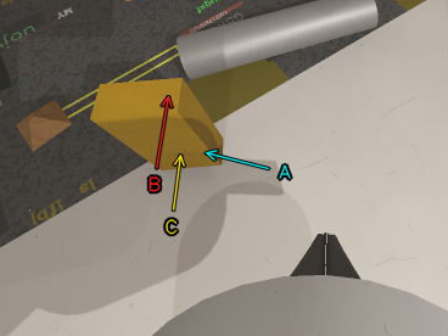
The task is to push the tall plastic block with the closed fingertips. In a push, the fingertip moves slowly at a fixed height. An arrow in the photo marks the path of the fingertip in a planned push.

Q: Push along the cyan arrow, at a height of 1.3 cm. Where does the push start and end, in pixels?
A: From [268, 168] to [206, 152]

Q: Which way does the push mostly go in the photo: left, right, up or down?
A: left

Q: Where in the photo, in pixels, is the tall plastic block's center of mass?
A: [170, 130]

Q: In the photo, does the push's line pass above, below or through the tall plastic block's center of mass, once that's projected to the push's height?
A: Through it

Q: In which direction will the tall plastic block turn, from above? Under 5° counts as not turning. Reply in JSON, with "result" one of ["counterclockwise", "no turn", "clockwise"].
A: {"result": "no turn"}
